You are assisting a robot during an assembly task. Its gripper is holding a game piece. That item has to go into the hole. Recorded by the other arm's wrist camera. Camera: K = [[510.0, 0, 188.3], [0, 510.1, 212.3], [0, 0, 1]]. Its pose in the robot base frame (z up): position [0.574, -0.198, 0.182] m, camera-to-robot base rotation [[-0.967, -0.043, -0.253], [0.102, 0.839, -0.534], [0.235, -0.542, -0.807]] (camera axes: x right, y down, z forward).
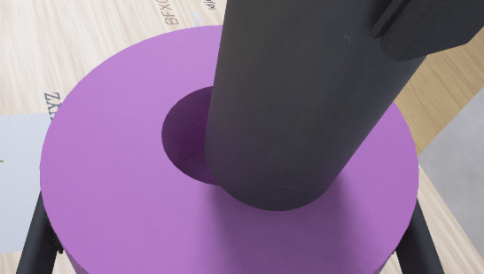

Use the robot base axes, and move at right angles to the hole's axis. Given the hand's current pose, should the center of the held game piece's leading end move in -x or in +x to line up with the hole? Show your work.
Move right ≈ -9.5 mm, along [-0.94, 0.23, 0.27]
Move away from the camera ≈ 6.2 mm, along [-0.23, -0.97, 0.06]
x: -9.5 × -0.94 + 6.2 × -0.23 = 7.5 mm
Answer: +x
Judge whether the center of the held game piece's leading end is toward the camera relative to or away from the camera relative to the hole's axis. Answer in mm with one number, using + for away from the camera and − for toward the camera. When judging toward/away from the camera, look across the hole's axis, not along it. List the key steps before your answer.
Leading end at [271, 149], hole at [227, 131]
Gap along the axis ≈ 2.9 mm
Pushed straight in, it lands at [270, 157]
Its miss has a component of 22.6 px toward the camera
Scale that way ≈ 3.63 px/mm
Offset = 22.6 / 3.63 = 6.2 mm
Answer: -6.2
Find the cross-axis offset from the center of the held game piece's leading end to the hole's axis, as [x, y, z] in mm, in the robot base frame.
[7.5, -8.3, -2.1]
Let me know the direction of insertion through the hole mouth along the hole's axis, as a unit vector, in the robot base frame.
[-0.27, 0.00, -0.96]
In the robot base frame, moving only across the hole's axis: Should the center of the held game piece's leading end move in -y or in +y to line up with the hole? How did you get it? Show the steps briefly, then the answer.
Move right ≈ -9.5 mm, along [-0.94, 0.23, 0.27]
Move away from the camera ≈ 6.2 mm, along [-0.23, -0.97, 0.06]
y: -9.5 × 0.23 + 6.2 × -0.97 = -8.2 mm
Answer: -y
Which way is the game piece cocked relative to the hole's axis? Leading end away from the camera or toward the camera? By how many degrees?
10° away
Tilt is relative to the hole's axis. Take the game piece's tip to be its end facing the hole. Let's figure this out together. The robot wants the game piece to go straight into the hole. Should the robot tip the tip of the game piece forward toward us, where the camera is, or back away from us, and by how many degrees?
Forward toward us, 10 degrees.
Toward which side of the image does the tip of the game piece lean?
Left
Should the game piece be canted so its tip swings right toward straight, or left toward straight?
Right
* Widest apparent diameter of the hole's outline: 133 px
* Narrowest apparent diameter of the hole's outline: 101 px
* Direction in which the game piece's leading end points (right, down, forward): [-0.05, 0.37, 0.93]
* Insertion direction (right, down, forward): [0.04, 0.53, 0.85]
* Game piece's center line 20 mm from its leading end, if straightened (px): [283, 74]
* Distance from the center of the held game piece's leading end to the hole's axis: 11.3 mm
